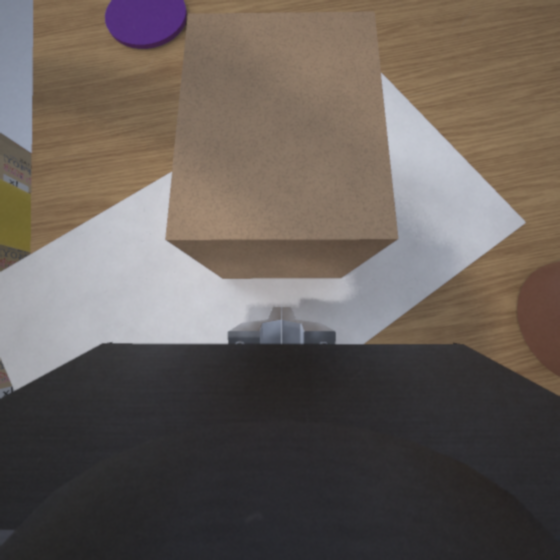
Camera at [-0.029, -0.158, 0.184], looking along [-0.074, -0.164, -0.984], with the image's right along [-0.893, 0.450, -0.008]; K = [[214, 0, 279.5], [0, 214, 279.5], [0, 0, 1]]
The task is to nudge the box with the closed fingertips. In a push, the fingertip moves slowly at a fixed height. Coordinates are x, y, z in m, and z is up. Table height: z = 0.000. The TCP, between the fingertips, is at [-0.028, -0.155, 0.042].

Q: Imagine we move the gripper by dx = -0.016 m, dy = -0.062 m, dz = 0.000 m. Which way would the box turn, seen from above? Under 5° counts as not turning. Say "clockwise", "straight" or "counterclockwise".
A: clockwise
